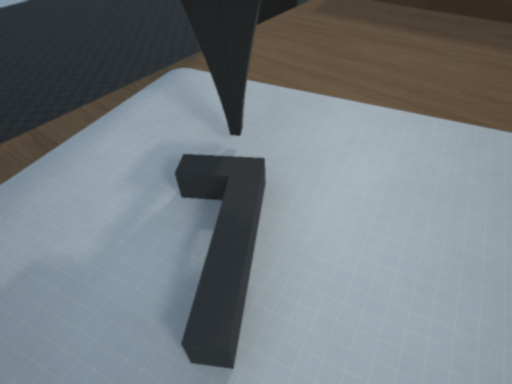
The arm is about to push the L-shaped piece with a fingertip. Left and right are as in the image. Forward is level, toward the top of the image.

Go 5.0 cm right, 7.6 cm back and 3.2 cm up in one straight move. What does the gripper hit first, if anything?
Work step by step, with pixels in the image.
Path of the gripper's tip: [236, 132] to [333, 165]
Height above the table: 0.9 cm to 4.2 cm
Nothing is in the way.
Answer: Nothing
